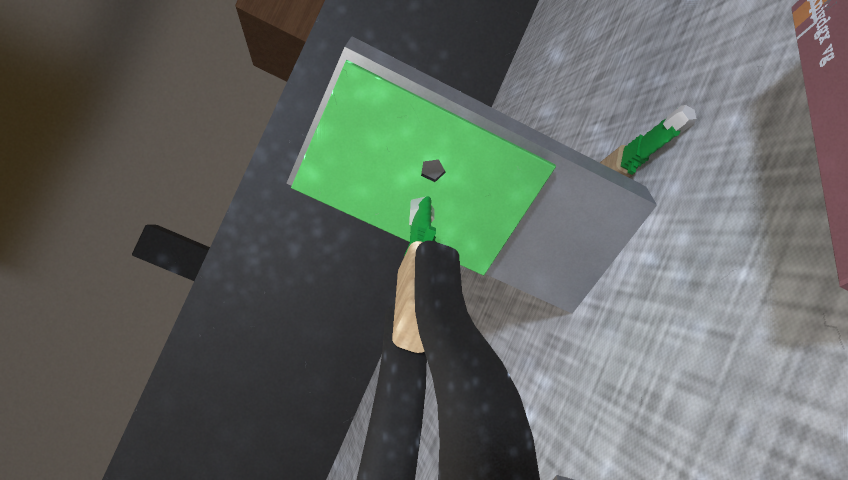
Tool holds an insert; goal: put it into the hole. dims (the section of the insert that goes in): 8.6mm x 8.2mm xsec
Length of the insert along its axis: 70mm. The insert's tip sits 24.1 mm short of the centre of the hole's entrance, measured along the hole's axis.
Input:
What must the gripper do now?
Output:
Tilt the insert's back end 2° left, pivoting on its tip. Turn it 4° clockwise, as seen from its back end. Move the insert 3 mm right and 3 mm towards the camera. Then guide it straight in.
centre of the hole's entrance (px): [432, 170]
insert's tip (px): [421, 205]
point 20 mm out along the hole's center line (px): [430, 193]
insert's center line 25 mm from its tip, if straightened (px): [416, 241]
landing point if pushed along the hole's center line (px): [424, 176]
